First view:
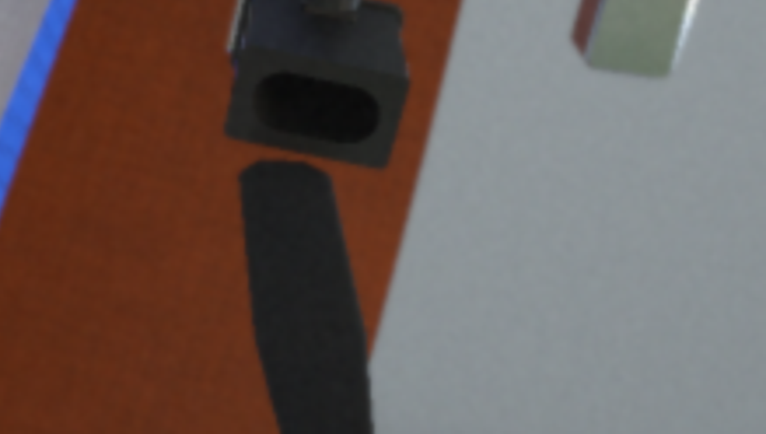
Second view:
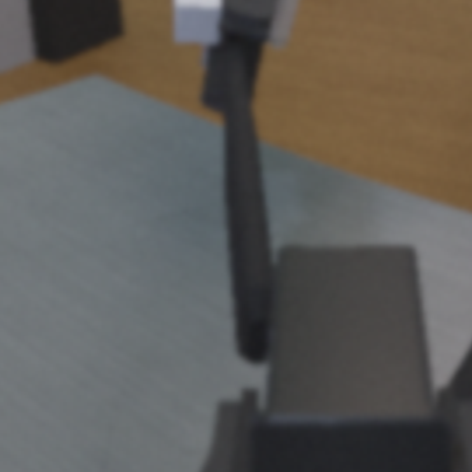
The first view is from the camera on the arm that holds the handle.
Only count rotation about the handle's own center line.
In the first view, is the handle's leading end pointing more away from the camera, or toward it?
Away

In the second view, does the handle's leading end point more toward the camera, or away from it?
Toward

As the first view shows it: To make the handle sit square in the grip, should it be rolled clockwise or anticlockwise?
Anticlockwise
